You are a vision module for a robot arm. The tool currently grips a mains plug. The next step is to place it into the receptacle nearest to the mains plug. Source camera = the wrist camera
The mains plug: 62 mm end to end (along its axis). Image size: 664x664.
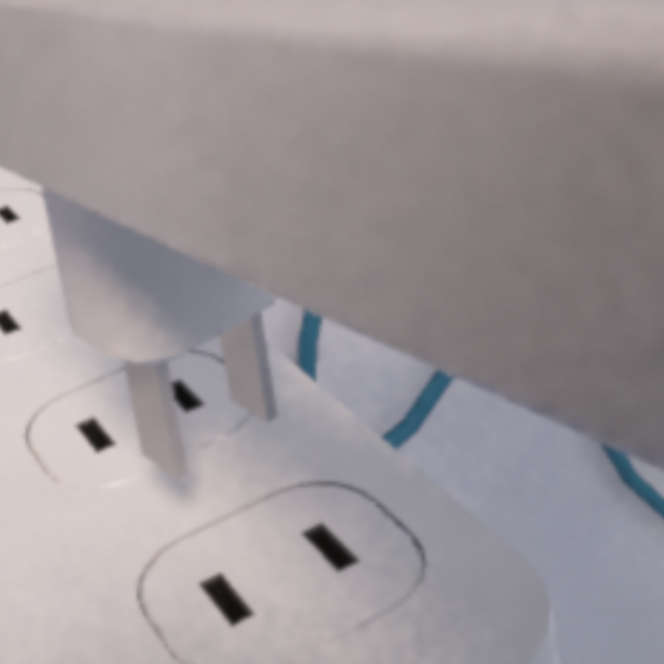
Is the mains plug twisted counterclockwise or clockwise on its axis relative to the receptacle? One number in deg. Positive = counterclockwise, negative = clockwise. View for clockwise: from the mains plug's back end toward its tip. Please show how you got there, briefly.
Across its tip, its midline runs from [159, 469] to [259, 407]
Matched to the receptacle, that would run from [152, 463] to [267, 413]
So it's rolled about 12° counterclockwise
Answer: 12
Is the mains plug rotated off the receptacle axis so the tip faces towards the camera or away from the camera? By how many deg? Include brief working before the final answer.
If it were straight, the mains plug would be seen about 55° from end-on
It's seen about 54° from end-on
Its back end leans 55 - 54 = 1° towards the camera, so its tip points away from the camera
Answer: Away, 1°
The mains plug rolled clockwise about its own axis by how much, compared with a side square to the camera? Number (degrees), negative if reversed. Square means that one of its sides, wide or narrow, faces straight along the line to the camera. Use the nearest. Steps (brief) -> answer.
Across its tip, its midline runs from [159, 469] to [259, 407]
Square to the camera, that would run from [146, 449] to [274, 427]
So it's rolled about 33° counterclockwise
Answer: -33
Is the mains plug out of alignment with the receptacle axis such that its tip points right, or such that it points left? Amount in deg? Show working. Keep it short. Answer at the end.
Tip at [210, 438]
20 mm back along its center line: [182, 278]
If it were straight, that would be at [175, 277]
The difference has a component of 6.7 px right
At about 9.56 px/mm, that's 6.7 / 9.56 = 0.7 mm
Its back end leans asin(0.7 / 20) = 2° that way, so its tip points left
Answer: Left, 2°
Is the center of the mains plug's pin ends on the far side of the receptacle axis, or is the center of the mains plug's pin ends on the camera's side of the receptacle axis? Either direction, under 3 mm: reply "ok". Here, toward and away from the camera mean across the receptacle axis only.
Far side
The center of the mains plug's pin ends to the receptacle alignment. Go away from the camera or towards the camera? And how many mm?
Towards, 9.0 mm
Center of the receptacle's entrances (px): [278, 572]
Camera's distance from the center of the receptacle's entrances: 15.6 cm
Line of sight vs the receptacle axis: 50°
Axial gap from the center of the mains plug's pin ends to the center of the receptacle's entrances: 11.4 mm
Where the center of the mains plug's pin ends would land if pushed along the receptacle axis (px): [229, 524]
